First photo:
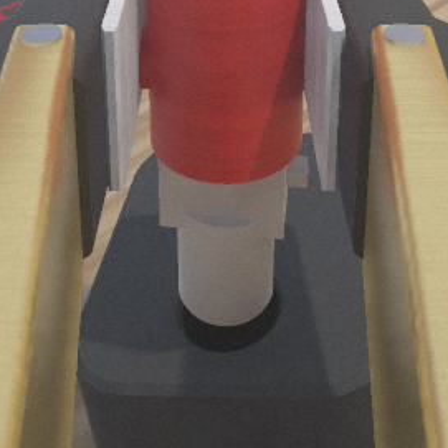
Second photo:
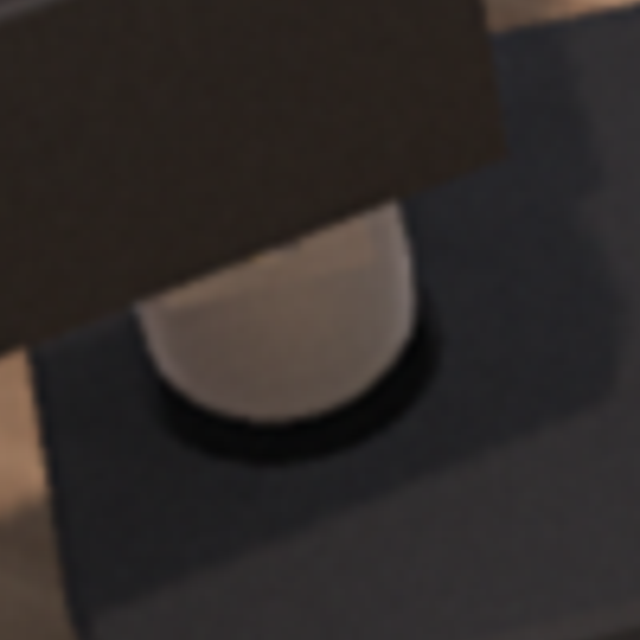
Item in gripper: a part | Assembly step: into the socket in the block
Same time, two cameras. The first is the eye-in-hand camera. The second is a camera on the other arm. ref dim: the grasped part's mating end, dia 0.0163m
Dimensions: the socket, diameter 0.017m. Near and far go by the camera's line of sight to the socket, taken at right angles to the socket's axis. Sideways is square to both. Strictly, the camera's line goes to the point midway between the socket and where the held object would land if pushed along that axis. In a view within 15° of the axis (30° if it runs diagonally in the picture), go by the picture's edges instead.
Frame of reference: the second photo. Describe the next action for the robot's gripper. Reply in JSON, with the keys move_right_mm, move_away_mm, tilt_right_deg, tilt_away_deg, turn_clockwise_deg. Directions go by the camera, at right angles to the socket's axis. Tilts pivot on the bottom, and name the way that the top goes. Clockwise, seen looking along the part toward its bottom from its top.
{"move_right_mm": 0.0, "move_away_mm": 0.0, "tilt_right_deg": -1, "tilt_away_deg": 9, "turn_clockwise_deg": 0}
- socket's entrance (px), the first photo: (229, 304)
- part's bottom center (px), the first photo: (225, 287)
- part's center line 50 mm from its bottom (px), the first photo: (226, 26)
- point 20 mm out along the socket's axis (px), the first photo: (210, 208)
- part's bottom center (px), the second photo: (283, 315)
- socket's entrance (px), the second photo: (293, 355)
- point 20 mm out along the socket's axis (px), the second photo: (230, 125)
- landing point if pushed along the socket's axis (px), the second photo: (293, 354)
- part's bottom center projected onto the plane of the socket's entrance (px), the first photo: (229, 304)
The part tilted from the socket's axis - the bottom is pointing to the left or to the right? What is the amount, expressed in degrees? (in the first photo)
left, 9°
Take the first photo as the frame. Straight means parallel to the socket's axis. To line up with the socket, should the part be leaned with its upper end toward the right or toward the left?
Its upper end should be leaned toward the left.
